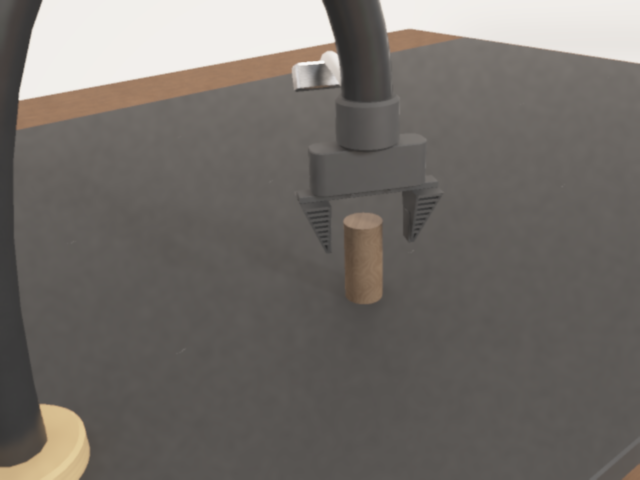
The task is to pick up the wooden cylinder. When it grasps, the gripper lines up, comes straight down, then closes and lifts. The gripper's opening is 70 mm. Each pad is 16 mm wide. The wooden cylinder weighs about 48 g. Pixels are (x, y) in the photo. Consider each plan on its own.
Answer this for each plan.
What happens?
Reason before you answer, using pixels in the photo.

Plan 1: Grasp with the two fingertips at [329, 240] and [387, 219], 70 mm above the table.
Way in: clear.
The fingers overlap it by 9 mm from their tips.
Width at the pads: 35 mm
Once gripped, the pads press on it head-on.
Weight: about 48 g
Center of mass: [363, 258], 3 mm horizontally from the middle of where it's gripped
The pads can hold that.
Answer: It's held firmly, and lifts cleanly.

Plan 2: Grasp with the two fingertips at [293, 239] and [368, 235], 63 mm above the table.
Way in: a finger hits the wooden cylinder at [368, 216].
Answer: A finger hits the wooden cylinder on the way in.

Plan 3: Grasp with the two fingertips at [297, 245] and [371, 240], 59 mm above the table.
Way in: a finger hits the wooden cylinder at [372, 217].
Answer: A finger hits the wooden cylinder on the way in.
